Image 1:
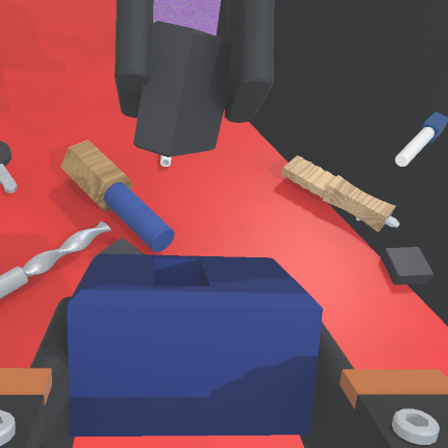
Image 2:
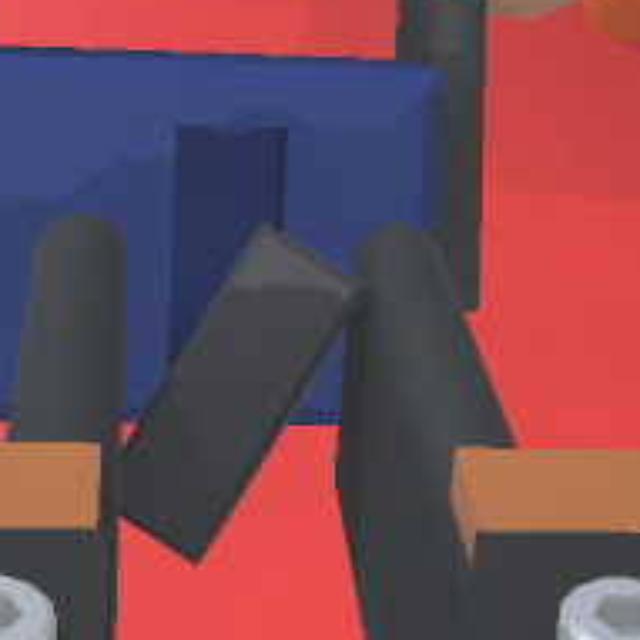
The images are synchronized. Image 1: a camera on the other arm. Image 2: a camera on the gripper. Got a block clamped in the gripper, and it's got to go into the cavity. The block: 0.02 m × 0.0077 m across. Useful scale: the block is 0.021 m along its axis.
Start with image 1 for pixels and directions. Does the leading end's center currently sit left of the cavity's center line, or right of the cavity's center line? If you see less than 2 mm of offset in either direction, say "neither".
neither
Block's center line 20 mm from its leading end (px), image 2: x=230, y=391
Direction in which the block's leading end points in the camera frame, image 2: [0.06, 0.10, 0.99]

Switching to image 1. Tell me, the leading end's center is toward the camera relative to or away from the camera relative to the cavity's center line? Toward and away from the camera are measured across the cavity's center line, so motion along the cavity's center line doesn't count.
Away

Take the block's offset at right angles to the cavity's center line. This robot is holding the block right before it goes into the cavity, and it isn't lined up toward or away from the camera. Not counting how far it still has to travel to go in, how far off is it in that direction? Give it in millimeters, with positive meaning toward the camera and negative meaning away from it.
-5.5 mm

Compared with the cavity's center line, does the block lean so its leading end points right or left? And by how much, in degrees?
Left, 10°

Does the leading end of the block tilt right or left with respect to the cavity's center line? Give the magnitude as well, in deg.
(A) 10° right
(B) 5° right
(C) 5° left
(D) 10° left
D

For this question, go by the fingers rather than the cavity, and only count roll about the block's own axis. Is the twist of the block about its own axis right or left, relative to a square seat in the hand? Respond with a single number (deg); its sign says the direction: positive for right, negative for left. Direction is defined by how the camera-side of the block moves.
-30
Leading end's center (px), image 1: x=176, y=149
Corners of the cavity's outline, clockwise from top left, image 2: x=176, y=124, x=288, y=128, x=278, y=375, x=167, y=374
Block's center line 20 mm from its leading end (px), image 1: x=198, y=39
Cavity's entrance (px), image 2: x=227, y=251
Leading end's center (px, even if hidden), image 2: x=256, y=375

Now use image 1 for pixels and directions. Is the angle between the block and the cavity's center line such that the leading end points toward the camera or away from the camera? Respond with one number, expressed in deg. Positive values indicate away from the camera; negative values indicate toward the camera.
10

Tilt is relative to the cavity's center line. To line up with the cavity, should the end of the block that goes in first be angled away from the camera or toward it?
toward
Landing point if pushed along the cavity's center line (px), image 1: x=173, y=264

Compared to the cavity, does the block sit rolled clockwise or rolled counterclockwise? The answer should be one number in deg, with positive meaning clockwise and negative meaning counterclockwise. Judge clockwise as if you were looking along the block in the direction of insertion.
30
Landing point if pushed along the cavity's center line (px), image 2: x=237, y=313
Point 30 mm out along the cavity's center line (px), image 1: x=184, y=111
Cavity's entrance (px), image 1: x=179, y=270
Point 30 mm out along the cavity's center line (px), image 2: x=251, y=319

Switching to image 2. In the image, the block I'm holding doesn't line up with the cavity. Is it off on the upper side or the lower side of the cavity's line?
lower

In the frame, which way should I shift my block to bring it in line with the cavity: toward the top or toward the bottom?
top
